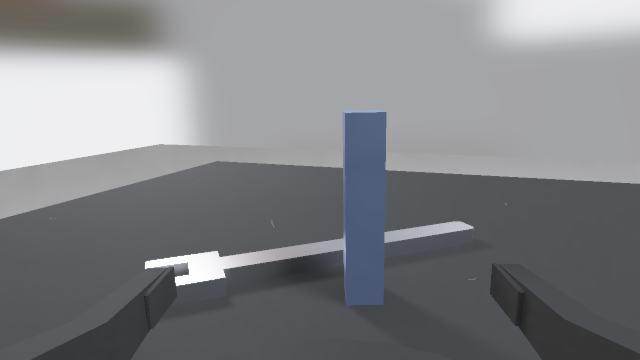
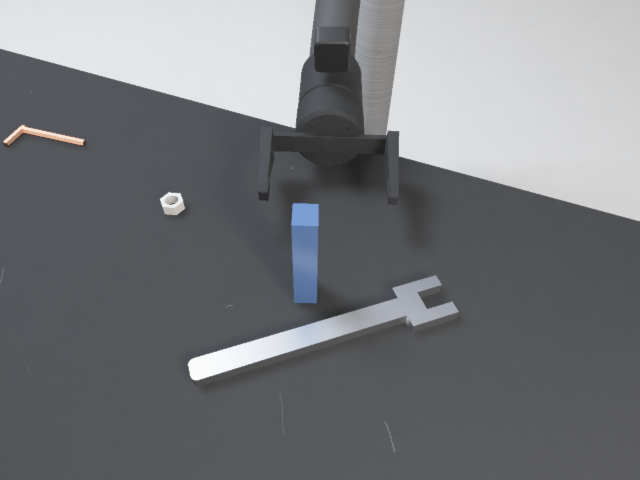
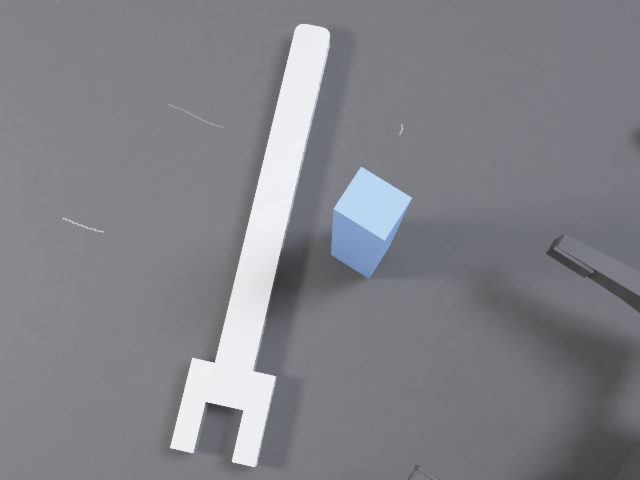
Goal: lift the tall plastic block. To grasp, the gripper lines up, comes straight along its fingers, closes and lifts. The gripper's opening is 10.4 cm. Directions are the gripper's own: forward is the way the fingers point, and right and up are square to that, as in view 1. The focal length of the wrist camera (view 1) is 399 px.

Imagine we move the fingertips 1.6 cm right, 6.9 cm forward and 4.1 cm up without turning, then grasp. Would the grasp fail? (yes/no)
no

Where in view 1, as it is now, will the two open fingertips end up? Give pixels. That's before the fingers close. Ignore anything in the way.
(254, 134) and (473, 131)
